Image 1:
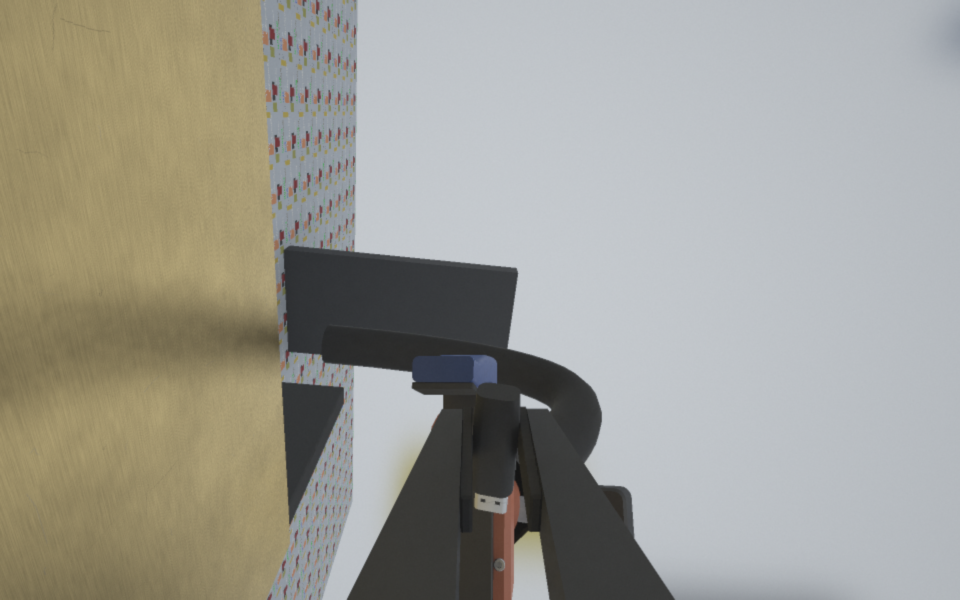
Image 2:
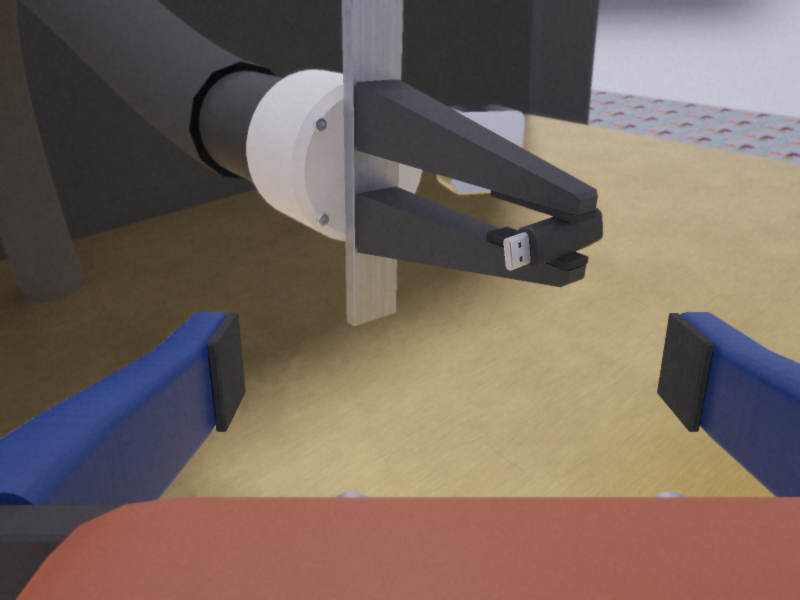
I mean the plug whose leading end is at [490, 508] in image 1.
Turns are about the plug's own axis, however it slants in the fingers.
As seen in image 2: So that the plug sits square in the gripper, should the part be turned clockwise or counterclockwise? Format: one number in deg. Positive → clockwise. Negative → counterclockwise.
12
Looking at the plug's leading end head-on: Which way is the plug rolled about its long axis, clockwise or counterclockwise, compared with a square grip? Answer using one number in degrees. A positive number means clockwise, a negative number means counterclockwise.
-12
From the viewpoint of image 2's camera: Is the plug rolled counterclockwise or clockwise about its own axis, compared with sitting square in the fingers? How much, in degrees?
counterclockwise, 12°
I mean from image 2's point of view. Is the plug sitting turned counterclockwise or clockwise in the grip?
counterclockwise
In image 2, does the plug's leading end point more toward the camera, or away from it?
toward
